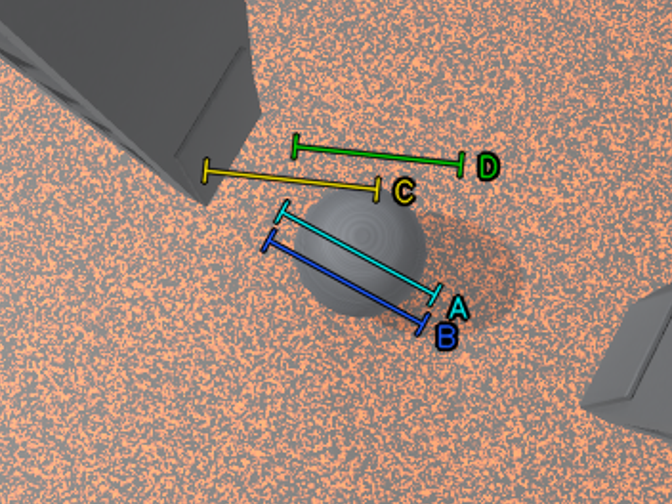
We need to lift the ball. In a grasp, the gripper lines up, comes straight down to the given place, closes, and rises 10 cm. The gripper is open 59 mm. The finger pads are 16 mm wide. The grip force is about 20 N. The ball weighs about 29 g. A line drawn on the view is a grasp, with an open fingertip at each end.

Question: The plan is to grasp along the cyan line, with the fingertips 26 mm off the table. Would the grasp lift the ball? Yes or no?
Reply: Yes
